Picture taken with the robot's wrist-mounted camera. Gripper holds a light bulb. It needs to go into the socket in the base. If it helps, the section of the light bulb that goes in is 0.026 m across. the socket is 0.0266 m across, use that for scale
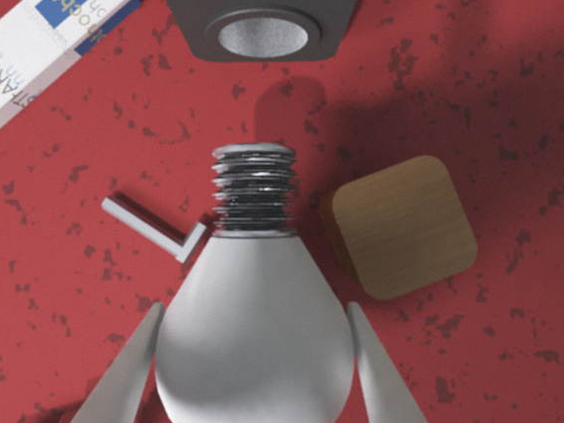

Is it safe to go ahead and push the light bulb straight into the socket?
No. Shift the light bulb 2.6 mm to the right and 1.3 mm toward the viewer. Then slide it straight in.
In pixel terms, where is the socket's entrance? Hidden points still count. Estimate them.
[263, 39]
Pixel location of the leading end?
[254, 150]
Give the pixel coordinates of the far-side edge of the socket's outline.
[262, 57]
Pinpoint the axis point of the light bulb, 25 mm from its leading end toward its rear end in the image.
[255, 233]
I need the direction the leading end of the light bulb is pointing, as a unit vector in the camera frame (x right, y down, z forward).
[0.00, -1.00, 0.05]
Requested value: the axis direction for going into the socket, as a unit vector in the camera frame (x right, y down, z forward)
[0.00, -1.00, 0.05]
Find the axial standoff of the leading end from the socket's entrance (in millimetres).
33.1
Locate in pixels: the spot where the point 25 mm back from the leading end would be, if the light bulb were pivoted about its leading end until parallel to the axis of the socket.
[255, 233]
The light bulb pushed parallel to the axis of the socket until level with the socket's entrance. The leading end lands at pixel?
[254, 41]
